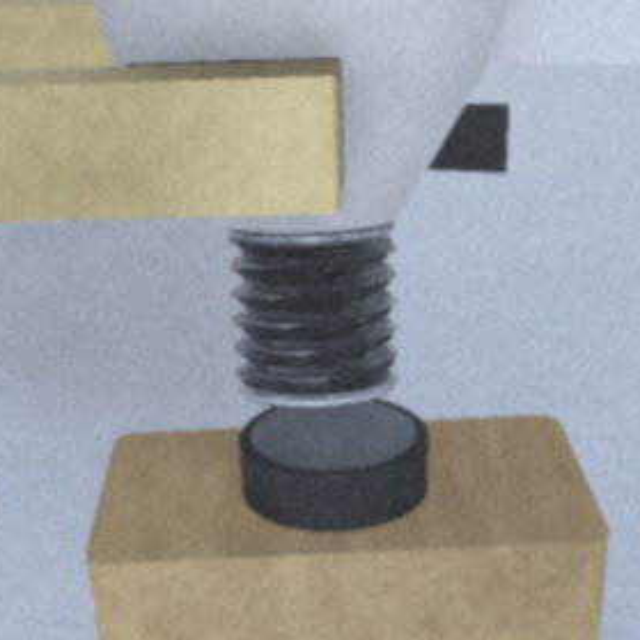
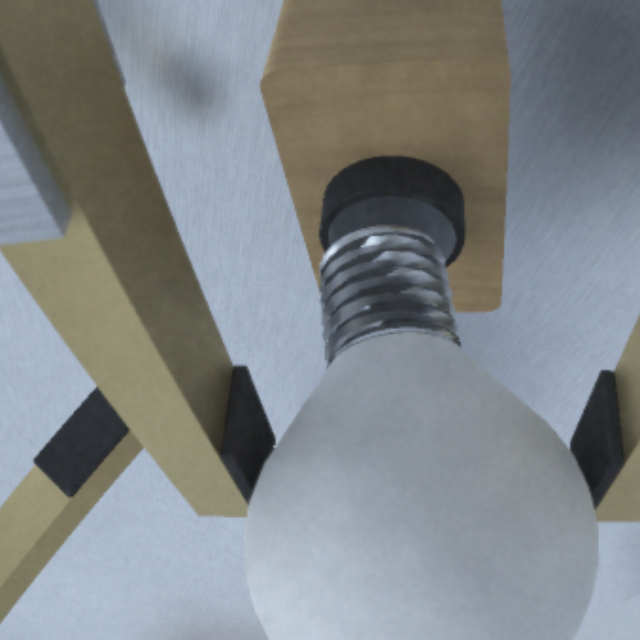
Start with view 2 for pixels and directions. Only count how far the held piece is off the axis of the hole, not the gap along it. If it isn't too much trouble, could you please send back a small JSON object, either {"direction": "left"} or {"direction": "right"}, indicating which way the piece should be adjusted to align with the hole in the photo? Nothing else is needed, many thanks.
{"direction": "right"}
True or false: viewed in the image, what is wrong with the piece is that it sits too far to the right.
False
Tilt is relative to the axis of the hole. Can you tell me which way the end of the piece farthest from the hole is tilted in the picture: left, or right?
Right
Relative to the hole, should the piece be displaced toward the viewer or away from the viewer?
Away from the viewer
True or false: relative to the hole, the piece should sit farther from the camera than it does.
True
